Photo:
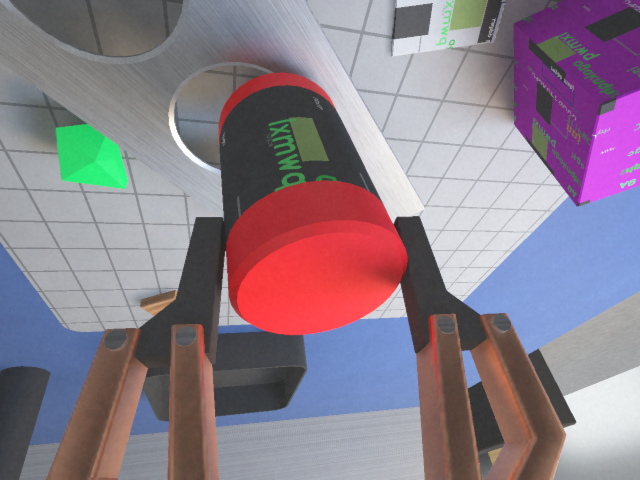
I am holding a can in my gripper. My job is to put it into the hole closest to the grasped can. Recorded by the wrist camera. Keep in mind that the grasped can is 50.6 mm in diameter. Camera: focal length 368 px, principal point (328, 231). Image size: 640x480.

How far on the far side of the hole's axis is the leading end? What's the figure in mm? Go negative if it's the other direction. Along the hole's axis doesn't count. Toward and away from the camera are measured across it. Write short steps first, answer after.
Leading end at (279, 129), hole at (241, 128)
Gap along the axis ≈ 8.0 mm
Pushed straight in, it lands at (278, 118)
Its miss has a component of 8.9 px closer to the camera
Scale that way ≈ 1.93 px/mm
Offset = 8.9 / 1.93 = 4.6 mm
Answer: -4.6
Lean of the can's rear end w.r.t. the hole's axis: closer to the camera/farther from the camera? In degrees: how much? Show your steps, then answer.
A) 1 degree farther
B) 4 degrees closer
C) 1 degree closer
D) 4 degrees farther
If it were straight, the can would be seen about 36° from end-on
It's seen about 32° from end-on
Its rear end leans 36 - 32 = 4° closer to the camera, so its leading end points farther from the camera
Answer: B
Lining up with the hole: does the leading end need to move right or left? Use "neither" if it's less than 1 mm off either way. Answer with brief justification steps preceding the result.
Leading end at (279, 129), hole at (241, 128)
Gap along the axis ≈ 8.0 mm
Pushed straight in, it lands at (278, 118)
Its miss has a component of 37.6 px right
Scale that way ≈ 2.29 px/mm
Offset = 37.6 / 2.29 = 16.4 mm
Answer: Left
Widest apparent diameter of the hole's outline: 131 px
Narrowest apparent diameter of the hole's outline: 107 px
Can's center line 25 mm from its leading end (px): (289, 164)
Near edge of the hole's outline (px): (234, 66)
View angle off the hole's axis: 36 degrees
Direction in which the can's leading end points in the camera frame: [-0.23, -0.71, 0.66]
